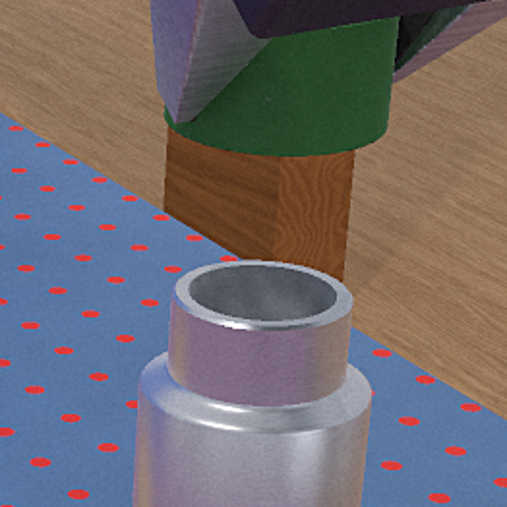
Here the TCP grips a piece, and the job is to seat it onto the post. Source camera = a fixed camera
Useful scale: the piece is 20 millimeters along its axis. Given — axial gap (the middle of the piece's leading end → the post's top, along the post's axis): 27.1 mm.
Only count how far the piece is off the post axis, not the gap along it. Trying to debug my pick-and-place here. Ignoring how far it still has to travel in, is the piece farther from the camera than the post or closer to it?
Farther
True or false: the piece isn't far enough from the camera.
False
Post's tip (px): (262, 292)
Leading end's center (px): (275, 121)
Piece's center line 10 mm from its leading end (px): (280, 60)
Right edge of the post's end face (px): (349, 297)
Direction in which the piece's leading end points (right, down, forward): [0.00, 0.88, 0.47]
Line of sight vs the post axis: 68°
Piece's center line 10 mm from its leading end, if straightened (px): (279, 60)
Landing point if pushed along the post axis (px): (262, 277)
